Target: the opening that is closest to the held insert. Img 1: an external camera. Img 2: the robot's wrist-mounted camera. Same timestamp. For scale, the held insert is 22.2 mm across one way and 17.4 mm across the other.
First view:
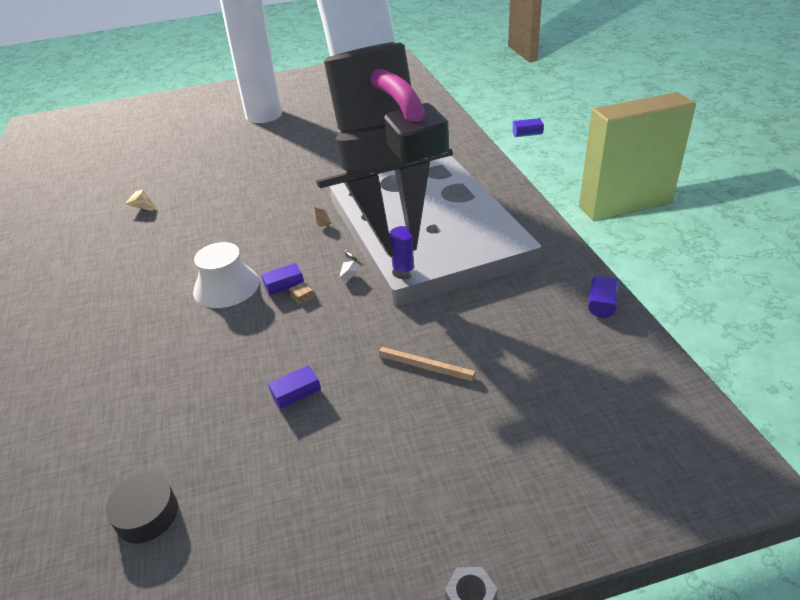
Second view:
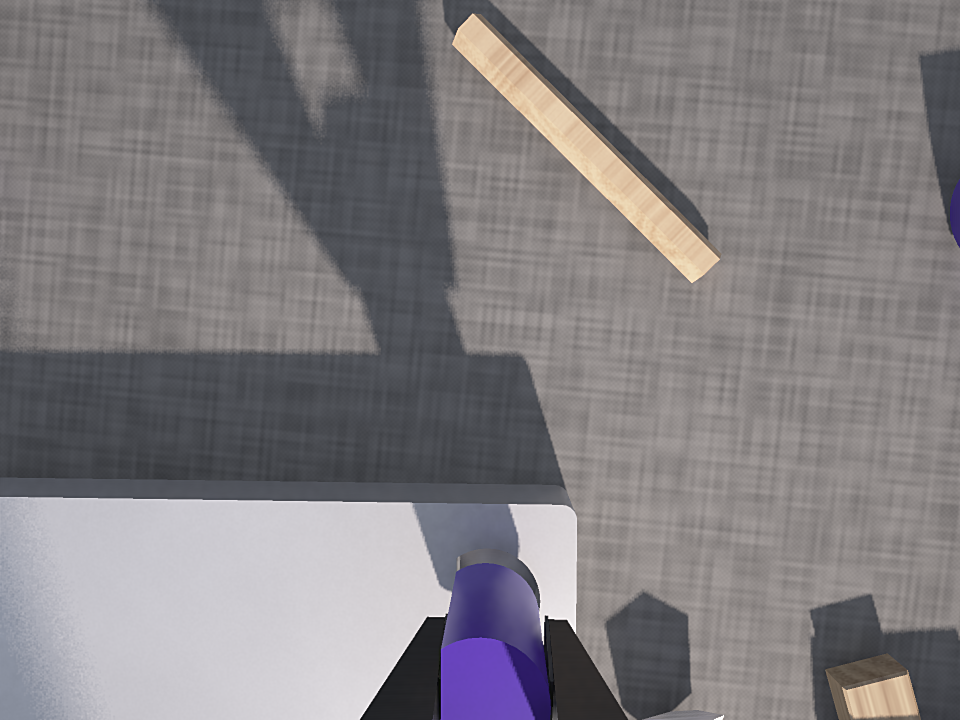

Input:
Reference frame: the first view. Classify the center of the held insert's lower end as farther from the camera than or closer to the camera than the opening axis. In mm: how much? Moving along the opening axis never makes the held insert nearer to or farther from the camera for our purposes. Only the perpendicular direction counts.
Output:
Farther, 0.2 mm

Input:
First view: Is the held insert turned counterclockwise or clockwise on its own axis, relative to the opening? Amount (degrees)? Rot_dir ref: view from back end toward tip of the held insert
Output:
0°

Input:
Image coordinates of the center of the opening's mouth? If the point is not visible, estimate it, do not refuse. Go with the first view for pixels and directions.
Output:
[404, 271]

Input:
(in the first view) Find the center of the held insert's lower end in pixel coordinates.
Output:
[404, 264]

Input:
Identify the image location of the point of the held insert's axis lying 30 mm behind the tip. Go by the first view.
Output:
[402, 237]

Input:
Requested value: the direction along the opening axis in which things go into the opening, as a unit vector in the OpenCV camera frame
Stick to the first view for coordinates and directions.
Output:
[0.08, 0.77, 0.64]

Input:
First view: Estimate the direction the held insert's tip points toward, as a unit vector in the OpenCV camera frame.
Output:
[0.08, 0.77, 0.64]

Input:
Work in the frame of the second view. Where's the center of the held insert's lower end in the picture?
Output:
[486, 615]

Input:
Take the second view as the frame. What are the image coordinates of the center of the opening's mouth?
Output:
[487, 600]

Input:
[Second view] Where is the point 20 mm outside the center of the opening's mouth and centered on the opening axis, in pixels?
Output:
[485, 641]

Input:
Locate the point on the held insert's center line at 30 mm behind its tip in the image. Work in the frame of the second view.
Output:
[481, 690]

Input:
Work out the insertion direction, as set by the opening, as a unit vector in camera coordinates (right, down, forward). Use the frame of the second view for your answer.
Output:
[0.03, -0.04, 1.00]

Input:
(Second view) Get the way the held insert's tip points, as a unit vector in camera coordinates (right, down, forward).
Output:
[0.03, -0.04, 1.00]

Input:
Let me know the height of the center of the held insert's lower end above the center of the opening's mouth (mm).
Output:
7.4 mm

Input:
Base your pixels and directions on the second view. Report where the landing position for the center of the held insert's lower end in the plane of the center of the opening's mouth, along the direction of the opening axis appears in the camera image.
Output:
[486, 601]

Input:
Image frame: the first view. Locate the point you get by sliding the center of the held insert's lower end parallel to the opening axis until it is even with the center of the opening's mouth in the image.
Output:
[404, 271]
